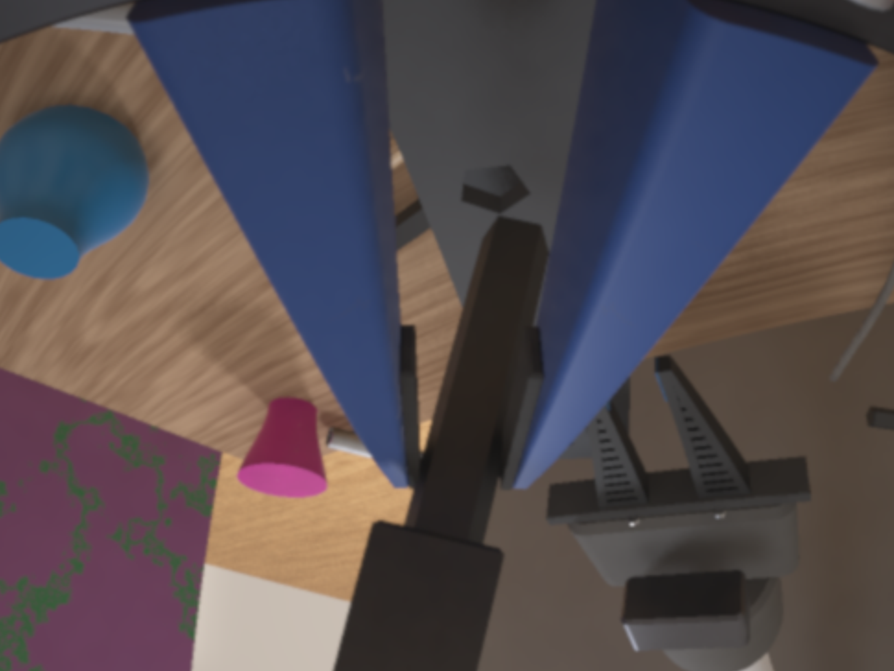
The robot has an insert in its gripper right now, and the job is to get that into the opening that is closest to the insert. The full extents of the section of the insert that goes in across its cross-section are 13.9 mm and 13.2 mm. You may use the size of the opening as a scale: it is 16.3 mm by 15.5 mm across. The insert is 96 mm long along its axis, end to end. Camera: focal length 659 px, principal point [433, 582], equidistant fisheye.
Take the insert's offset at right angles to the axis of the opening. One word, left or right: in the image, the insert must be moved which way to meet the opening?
left
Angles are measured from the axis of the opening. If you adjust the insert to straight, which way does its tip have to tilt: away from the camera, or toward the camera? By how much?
Away from the camera, 2.6 degrees
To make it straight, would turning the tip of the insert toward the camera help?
No
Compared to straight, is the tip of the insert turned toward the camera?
Yes
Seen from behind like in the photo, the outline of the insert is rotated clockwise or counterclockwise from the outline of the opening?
clockwise
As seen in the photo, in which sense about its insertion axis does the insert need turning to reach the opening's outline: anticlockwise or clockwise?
anticlockwise
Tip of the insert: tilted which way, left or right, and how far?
10.6° to the right
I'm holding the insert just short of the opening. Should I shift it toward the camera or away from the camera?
I should shift it away from the camera.
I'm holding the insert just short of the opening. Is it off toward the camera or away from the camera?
It's off toward the camera.
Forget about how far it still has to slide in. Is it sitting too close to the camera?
Yes
